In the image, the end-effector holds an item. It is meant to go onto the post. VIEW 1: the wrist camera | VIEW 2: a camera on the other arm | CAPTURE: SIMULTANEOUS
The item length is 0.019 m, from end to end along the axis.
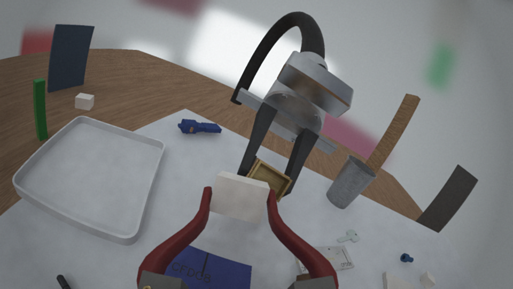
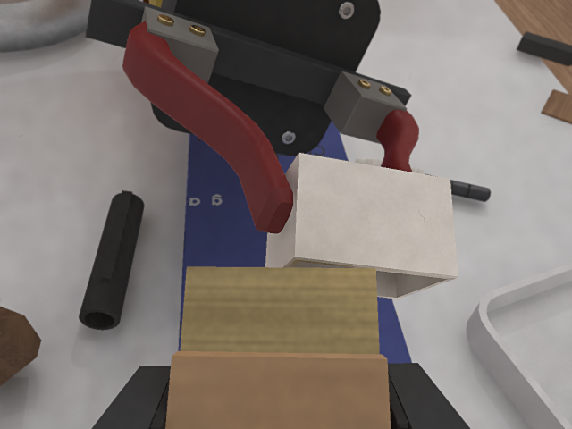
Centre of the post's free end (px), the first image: [269, 182]
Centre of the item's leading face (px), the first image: [240, 192]
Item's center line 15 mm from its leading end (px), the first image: [239, 198]
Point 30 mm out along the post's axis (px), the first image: [278, 191]
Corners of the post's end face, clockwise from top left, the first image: [260, 160], [292, 180], [278, 202], [245, 183]
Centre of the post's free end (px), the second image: [283, 279]
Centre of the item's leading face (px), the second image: [354, 282]
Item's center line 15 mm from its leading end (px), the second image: [354, 206]
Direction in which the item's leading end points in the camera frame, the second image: [-0.05, 0.93, -0.36]
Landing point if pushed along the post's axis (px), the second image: [355, 294]
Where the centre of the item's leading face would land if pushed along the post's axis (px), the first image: [240, 191]
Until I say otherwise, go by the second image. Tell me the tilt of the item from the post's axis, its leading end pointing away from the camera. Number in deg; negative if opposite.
-3
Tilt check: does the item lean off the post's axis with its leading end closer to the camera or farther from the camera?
Closer
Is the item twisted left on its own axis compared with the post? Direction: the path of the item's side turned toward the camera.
No
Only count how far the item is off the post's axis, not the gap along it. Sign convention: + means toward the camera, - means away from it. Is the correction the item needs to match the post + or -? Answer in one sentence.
The correction is +.
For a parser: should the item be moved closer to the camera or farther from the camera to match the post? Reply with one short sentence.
It should be moved closer to the camera.
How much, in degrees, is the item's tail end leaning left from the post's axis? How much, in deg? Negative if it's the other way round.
-1
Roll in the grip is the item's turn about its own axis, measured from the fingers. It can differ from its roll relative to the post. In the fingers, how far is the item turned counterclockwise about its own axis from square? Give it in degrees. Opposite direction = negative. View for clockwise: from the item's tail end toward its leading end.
-12
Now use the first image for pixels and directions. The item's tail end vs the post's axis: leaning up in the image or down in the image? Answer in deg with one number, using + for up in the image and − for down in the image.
-2
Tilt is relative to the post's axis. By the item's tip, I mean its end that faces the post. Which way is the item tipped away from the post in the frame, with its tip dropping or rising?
rising
